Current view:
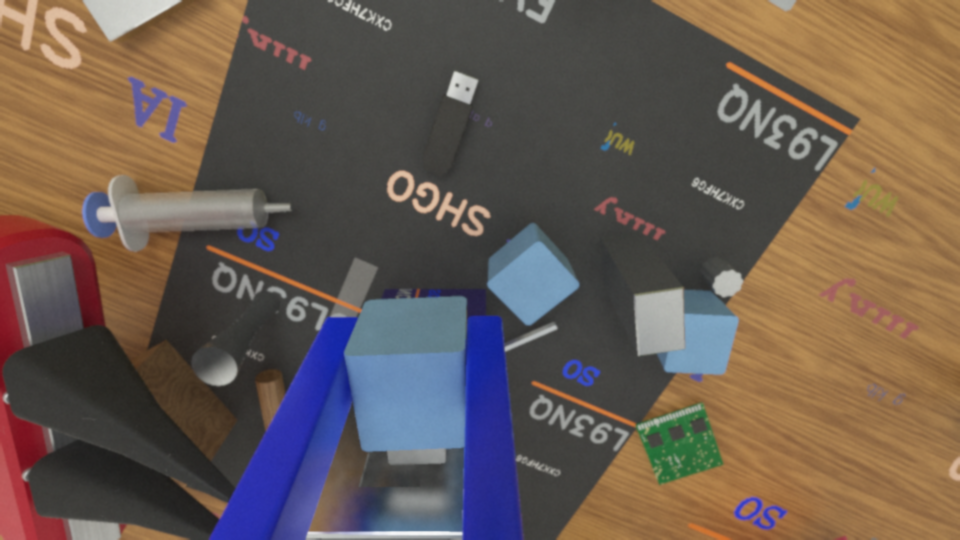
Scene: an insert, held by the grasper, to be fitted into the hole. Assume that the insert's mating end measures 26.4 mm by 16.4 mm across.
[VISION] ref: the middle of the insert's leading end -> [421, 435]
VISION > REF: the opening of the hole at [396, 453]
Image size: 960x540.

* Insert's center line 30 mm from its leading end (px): [413, 352]
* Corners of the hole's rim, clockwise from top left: [375, 425], [428, 425], [419, 486], [358, 486]
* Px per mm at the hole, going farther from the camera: 2.2
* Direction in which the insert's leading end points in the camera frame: [0.04, 0.92, 0.38]
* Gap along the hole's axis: 5.2 mm
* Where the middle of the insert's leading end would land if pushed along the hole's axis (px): [422, 449]

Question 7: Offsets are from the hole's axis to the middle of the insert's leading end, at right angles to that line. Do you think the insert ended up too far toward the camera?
No

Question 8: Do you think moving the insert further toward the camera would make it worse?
No

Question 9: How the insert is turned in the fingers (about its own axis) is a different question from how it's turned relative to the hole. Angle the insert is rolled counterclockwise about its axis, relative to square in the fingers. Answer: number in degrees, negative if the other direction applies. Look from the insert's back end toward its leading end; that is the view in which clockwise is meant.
0.0

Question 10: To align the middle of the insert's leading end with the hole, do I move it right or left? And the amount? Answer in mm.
Left, 8.2 mm

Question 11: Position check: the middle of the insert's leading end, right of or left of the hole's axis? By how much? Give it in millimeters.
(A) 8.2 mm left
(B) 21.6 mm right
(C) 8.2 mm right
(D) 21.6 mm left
C

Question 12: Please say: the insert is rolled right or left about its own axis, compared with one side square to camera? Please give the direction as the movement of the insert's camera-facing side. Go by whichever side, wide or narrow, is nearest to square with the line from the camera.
Left

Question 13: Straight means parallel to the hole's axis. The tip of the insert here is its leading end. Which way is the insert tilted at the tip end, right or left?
Right

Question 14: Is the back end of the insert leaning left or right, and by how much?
Left, 2.2°
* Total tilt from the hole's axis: 2.2 degrees
